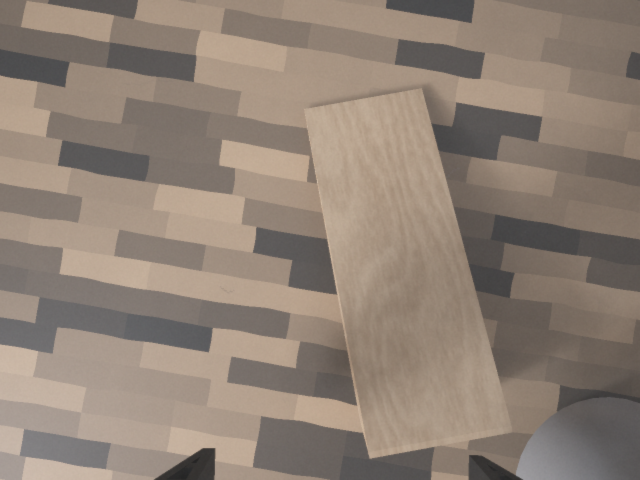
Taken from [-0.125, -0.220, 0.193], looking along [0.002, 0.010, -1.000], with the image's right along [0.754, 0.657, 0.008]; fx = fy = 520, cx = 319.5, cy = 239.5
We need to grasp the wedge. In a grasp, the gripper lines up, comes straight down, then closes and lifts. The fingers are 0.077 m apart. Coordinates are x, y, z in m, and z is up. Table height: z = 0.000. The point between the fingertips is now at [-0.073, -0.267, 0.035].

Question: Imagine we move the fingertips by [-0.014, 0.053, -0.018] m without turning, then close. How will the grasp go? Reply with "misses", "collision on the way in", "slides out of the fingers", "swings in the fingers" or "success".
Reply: success

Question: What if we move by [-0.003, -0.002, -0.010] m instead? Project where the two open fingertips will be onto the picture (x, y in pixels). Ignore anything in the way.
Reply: [209, 452] and [448, 459]

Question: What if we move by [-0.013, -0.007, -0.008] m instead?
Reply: [173, 447] and [414, 454]
